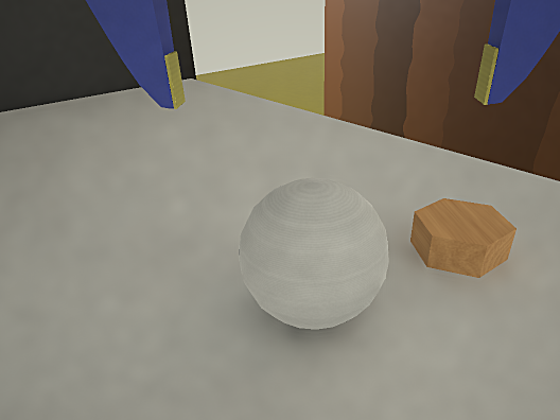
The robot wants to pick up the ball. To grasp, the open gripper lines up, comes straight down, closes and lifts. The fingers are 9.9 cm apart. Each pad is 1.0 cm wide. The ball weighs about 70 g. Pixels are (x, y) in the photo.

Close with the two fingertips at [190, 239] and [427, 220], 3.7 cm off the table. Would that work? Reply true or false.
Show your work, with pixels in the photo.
Way in: clear.
The fingers overlap it by 2.3 cm from their tips.
Width at the pads: 5.7 cm
Once gripped, the pads press on it about 10° from head-on.
Weight: about 70 g
Center of mass: [313, 253], 0.6 cm horizontally from the middle of where it's gripped
The pads can hold that.
Answer: true
